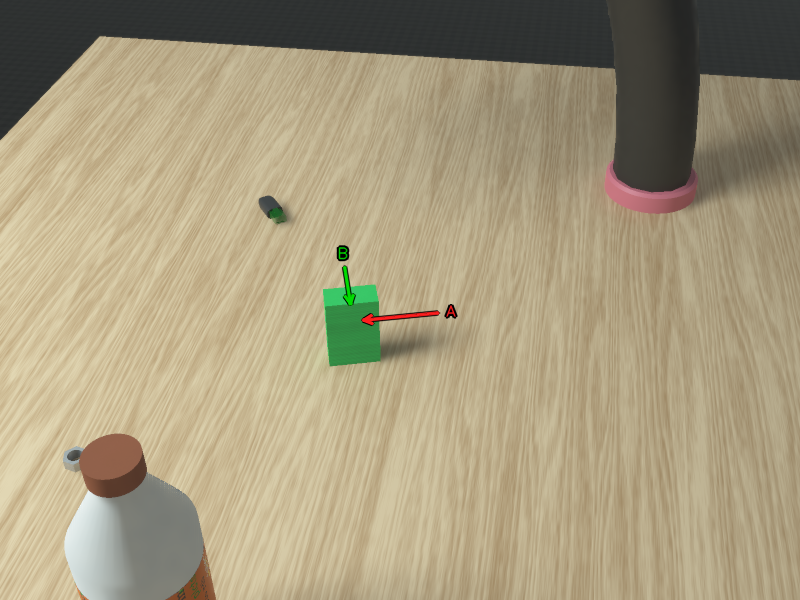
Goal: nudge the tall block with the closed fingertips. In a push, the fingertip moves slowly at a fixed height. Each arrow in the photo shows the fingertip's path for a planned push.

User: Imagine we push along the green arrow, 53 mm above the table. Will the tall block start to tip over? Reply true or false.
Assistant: true
